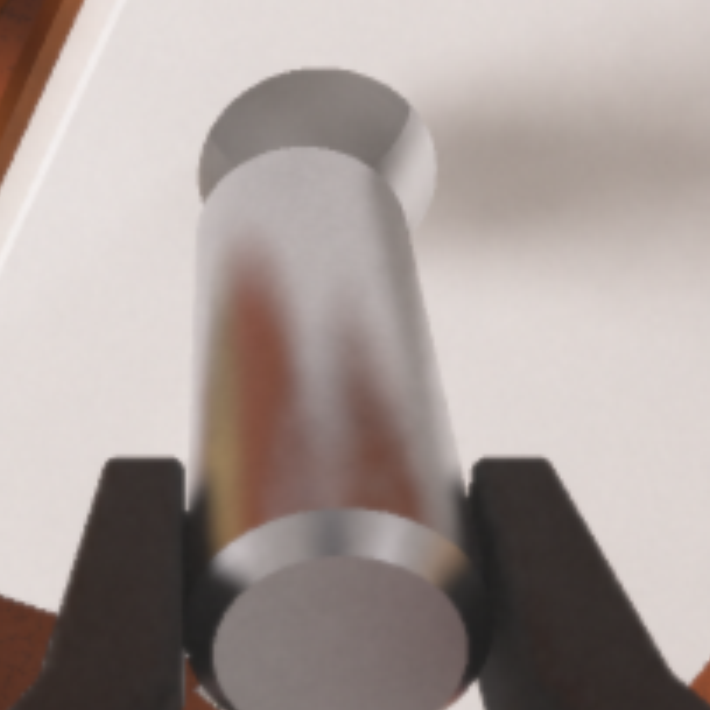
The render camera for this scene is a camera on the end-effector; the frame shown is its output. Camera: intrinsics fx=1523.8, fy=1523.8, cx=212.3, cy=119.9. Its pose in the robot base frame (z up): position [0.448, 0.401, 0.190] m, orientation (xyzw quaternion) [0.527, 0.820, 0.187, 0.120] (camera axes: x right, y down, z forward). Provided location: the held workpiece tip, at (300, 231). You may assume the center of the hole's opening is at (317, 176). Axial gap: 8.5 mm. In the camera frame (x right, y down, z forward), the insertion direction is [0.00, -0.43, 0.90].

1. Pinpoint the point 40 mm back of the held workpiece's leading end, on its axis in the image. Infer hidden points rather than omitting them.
(329, 544)
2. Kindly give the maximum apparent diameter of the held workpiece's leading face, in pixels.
168 px
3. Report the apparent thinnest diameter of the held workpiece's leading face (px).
145 px
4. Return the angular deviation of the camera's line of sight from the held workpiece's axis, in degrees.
30°
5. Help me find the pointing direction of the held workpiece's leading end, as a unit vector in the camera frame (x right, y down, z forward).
[0.01, -0.43, 0.90]
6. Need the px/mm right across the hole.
11.0
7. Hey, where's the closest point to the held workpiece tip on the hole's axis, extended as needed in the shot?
(323, 222)
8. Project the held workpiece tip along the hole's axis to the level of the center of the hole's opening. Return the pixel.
(295, 185)
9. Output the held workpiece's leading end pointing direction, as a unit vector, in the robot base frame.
[0.01, 0.01, -1.00]
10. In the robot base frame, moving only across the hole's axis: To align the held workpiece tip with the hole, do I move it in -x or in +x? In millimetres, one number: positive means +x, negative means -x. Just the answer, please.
-1.7
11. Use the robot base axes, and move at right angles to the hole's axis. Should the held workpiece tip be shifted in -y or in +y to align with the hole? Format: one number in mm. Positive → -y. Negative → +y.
-1.4
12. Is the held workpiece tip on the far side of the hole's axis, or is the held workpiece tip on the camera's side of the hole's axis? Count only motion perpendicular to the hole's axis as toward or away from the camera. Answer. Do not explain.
far side
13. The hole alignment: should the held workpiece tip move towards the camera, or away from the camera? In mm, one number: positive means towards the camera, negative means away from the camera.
0.7
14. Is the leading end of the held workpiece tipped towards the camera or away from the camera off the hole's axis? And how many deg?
away, 1°
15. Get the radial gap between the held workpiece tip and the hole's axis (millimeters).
2.2 mm
